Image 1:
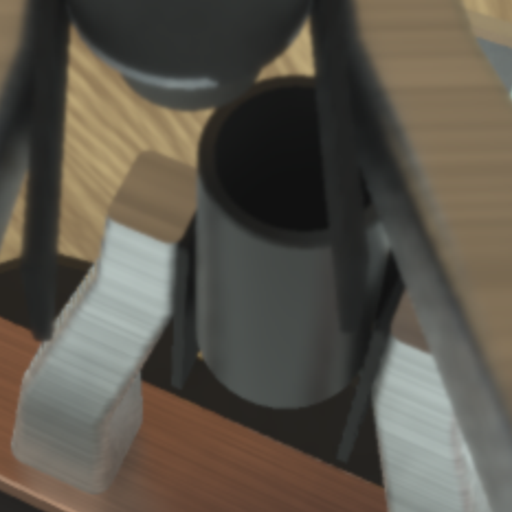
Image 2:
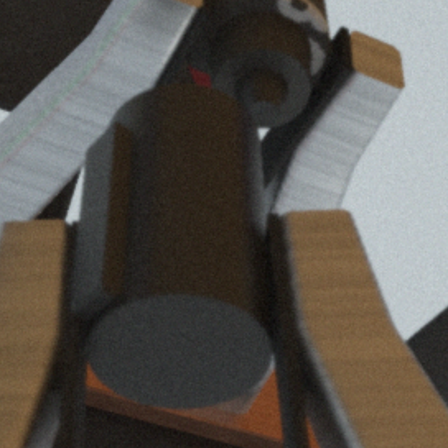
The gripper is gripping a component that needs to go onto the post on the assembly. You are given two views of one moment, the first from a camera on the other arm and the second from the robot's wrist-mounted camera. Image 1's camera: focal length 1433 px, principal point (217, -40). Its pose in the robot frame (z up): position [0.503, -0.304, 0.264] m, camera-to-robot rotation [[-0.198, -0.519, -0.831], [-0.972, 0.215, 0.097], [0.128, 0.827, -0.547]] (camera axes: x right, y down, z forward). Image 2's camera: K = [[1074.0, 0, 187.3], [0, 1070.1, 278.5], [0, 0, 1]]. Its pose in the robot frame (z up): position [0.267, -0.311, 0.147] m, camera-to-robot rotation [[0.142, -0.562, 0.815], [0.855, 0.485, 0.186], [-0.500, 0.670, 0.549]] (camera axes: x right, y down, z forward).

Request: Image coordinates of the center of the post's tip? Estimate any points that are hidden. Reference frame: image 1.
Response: (191, 83)

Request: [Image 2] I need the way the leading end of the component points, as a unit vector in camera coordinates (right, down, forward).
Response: [0.01, -0.74, 0.67]

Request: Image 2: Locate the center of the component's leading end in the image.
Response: (182, 143)

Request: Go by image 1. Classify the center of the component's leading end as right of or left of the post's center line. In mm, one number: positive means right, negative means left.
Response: 10

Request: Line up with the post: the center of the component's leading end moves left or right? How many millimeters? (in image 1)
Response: 10 mm left

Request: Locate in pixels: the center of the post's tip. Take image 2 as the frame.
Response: (262, 114)

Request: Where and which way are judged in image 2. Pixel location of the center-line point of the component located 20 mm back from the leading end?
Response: (180, 263)

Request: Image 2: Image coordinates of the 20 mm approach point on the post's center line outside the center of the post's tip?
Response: (269, 221)

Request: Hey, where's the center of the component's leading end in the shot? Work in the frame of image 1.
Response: (300, 155)

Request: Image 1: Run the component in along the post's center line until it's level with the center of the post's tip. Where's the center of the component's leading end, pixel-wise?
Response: (304, 108)

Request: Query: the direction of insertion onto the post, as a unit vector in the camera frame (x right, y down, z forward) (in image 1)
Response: [0.00, -0.64, -0.77]

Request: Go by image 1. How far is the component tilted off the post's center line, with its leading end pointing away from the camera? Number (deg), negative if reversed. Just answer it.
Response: 2

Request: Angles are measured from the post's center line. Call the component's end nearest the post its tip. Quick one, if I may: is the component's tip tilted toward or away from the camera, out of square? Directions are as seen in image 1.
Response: Away

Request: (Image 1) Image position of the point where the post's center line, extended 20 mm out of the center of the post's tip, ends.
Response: (193, 199)

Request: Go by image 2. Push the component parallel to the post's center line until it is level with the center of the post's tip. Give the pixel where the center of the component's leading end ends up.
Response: (183, 105)

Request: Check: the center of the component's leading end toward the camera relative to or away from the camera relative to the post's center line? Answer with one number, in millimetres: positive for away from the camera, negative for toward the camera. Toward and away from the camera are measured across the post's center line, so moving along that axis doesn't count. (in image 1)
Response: -2

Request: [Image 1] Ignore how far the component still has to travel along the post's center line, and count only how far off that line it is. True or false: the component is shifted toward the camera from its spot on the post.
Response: True

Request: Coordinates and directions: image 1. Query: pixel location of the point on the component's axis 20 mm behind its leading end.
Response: (289, 265)

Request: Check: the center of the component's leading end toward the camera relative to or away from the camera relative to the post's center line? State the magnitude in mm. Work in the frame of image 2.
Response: 2 mm toward
